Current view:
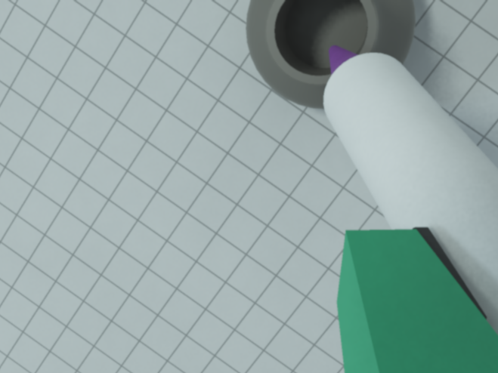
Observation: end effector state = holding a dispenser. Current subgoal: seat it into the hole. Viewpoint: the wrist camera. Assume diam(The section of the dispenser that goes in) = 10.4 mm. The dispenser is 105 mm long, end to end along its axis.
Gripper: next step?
Swing the dispenser's back end 14 deg left and 14 deg up in the image, pivoting on its leading end. Move the dispenser 2.9 mm left and 3.9 mm up in the image. Then guide it straight in.
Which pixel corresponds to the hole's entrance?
(320, 29)
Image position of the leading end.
(334, 50)
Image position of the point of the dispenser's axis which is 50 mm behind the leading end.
(408, 151)
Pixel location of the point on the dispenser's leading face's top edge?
(334, 45)
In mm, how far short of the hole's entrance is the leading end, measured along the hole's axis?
Hard to tell when looking along the axis: probably 0 to 7 mm. A look from the side would settle it.
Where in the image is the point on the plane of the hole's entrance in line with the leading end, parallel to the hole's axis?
(334, 50)
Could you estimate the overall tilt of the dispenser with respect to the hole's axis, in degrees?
20 deg
